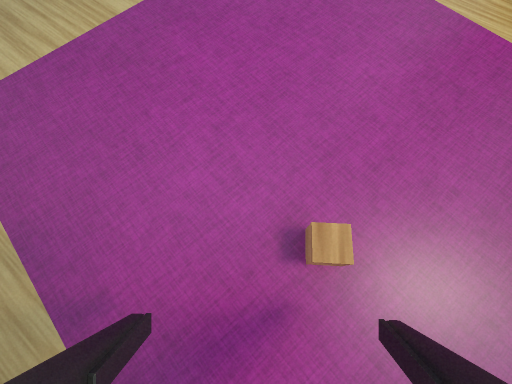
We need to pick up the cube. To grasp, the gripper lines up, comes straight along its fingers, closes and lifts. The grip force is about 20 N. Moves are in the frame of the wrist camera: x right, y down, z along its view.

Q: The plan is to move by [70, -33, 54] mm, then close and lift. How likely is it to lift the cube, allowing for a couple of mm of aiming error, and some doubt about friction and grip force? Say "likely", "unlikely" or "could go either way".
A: could go either way
